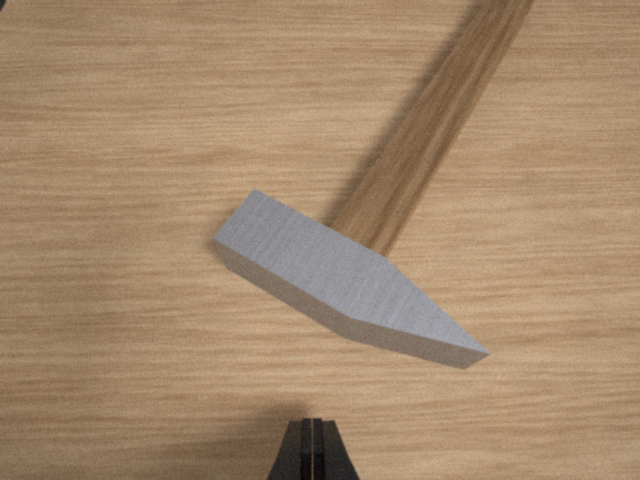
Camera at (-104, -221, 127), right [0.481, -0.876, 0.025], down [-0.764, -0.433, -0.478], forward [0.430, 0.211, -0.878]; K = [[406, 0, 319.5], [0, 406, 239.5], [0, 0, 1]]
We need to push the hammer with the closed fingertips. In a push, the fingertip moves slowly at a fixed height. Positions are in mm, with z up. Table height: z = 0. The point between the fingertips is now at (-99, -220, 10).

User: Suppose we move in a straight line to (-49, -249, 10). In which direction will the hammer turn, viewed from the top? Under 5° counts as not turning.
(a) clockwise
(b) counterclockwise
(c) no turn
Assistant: b

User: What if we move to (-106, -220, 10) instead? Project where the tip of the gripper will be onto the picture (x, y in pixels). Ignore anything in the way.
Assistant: (297, 467)

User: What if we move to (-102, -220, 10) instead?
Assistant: (308, 451)
